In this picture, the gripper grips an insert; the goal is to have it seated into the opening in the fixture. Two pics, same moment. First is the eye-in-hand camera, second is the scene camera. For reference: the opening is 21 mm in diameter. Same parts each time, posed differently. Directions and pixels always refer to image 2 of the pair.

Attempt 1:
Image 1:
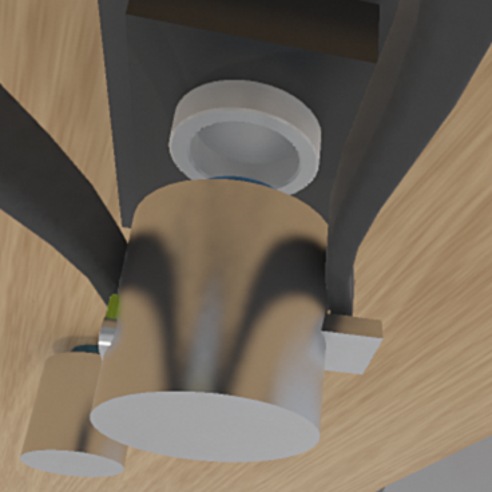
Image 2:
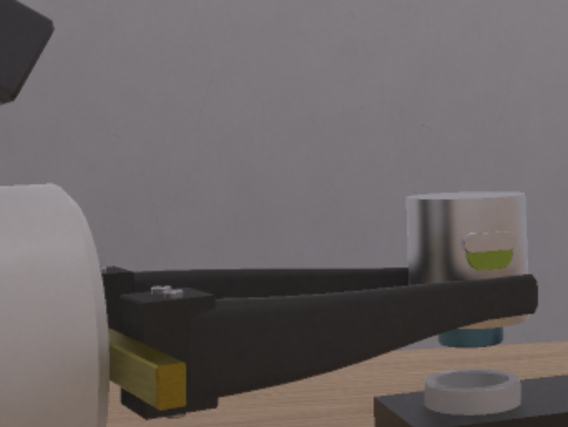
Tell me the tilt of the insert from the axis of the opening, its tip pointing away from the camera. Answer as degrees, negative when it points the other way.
0
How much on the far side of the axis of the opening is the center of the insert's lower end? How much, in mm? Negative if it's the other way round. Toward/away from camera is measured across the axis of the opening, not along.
0.3
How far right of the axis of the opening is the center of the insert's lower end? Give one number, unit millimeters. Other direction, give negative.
0.1

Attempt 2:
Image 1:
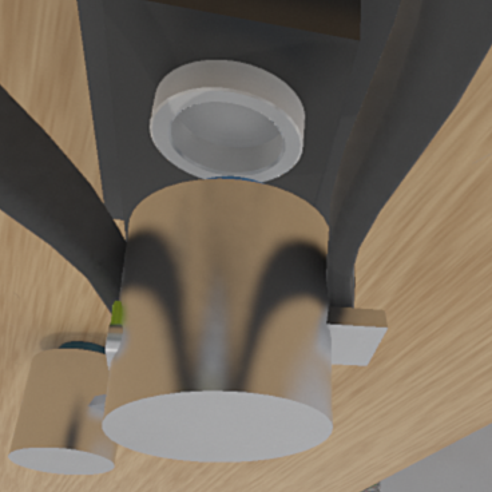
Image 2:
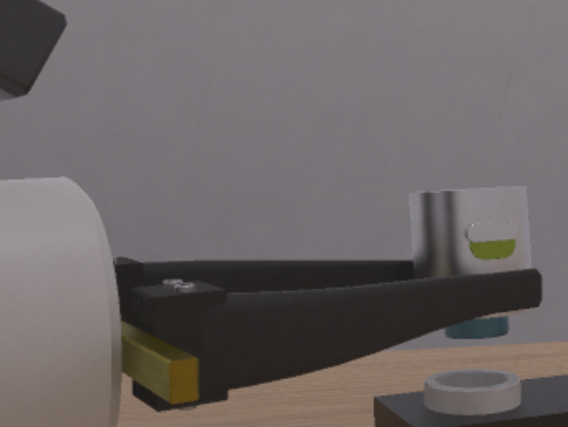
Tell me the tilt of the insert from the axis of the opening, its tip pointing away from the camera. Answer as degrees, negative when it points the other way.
-2
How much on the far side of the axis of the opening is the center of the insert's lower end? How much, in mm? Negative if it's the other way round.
3.6
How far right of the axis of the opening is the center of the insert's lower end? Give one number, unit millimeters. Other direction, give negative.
2.0

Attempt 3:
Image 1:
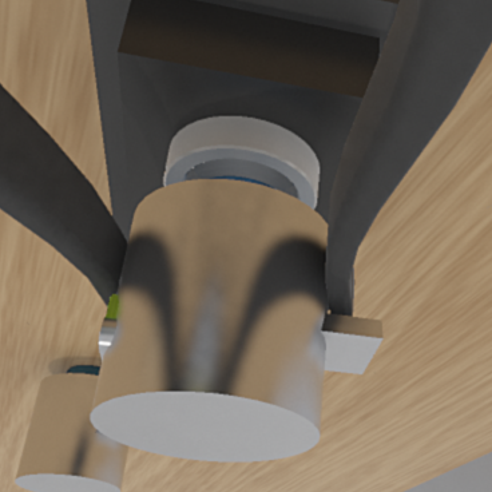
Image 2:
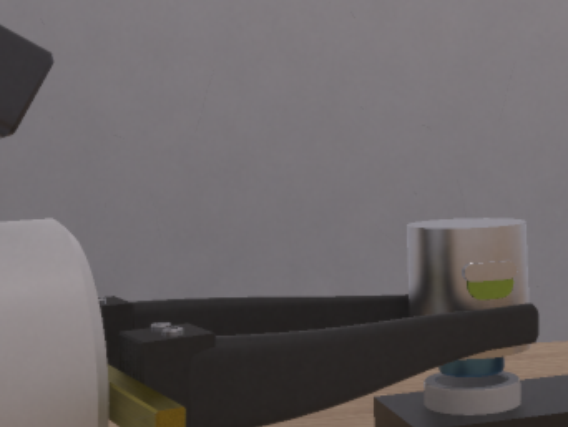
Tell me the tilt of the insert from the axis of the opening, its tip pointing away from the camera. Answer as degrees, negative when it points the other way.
0
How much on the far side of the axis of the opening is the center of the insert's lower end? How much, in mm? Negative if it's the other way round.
0.0
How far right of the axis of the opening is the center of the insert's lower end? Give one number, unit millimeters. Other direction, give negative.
0.0

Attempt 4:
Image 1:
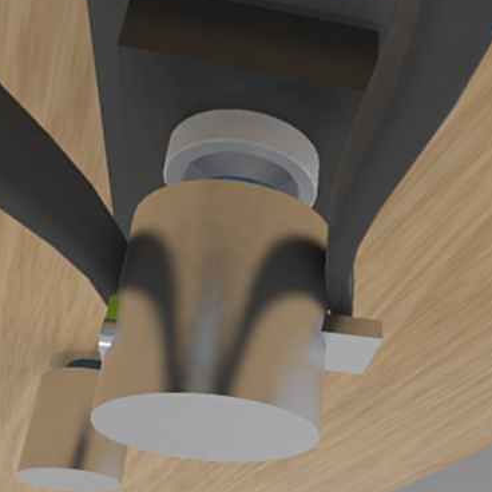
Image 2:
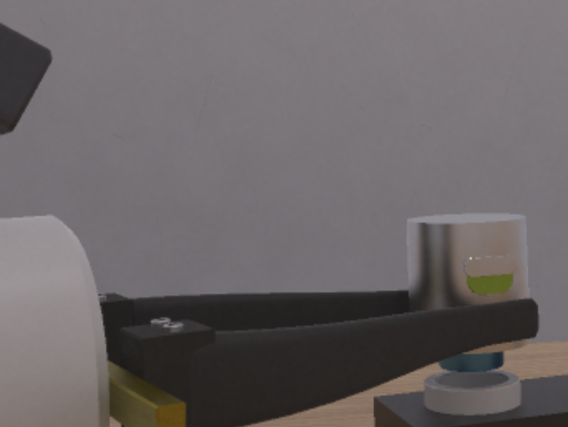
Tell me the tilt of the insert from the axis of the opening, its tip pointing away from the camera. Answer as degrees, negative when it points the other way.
0
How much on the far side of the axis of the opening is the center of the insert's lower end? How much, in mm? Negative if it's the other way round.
0.2
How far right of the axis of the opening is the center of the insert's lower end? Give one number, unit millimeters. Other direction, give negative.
0.0

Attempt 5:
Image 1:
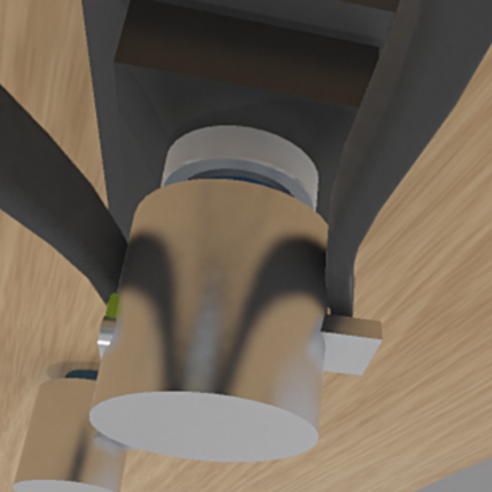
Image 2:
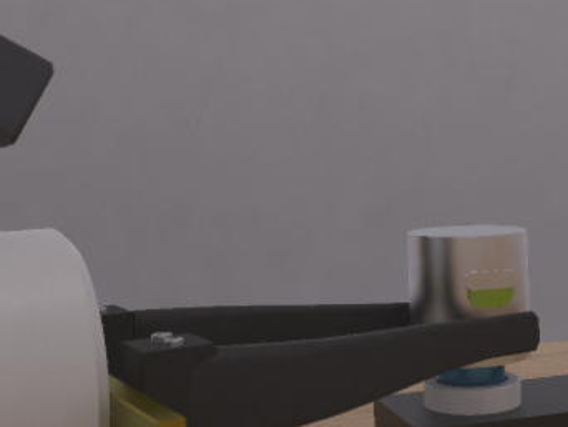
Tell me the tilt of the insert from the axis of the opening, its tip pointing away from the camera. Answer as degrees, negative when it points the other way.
0
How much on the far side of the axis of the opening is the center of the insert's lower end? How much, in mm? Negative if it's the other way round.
0.3
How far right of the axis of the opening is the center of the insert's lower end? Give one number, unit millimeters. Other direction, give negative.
0.0

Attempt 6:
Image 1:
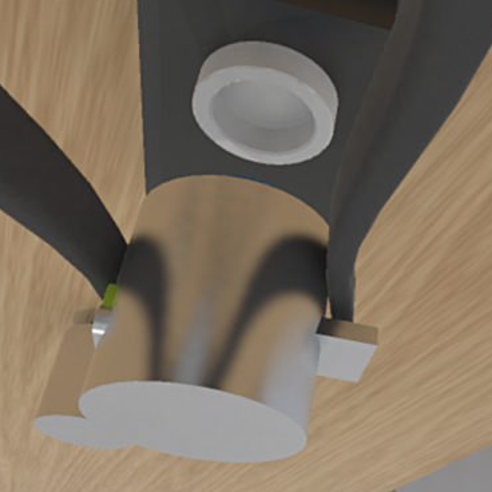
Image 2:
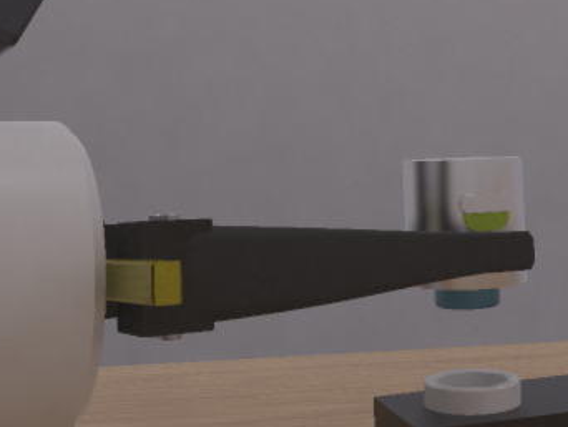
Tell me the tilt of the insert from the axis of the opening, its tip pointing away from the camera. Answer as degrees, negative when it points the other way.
0
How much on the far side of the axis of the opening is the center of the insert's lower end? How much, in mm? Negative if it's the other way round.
0.4
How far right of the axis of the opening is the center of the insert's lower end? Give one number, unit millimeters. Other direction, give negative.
-0.5
